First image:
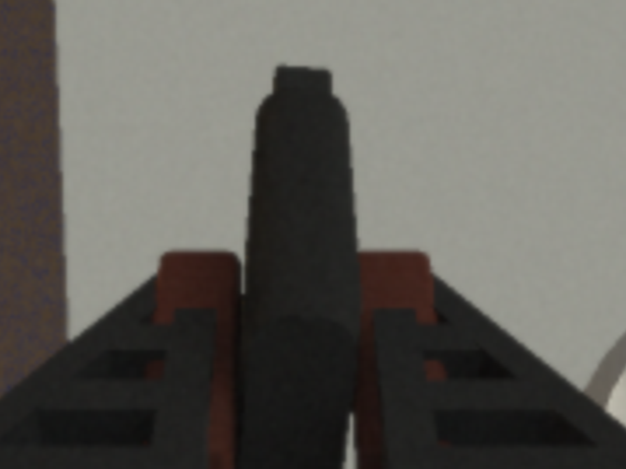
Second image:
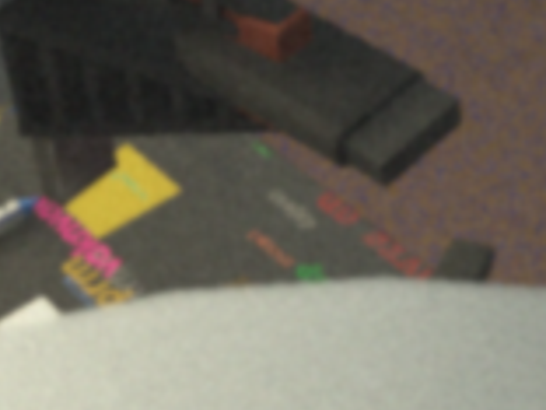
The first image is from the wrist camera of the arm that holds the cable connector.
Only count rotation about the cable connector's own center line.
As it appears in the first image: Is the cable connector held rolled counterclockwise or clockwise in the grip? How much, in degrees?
5 degrees clockwise
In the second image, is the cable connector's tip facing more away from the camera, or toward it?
toward
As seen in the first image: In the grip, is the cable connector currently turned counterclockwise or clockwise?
clockwise
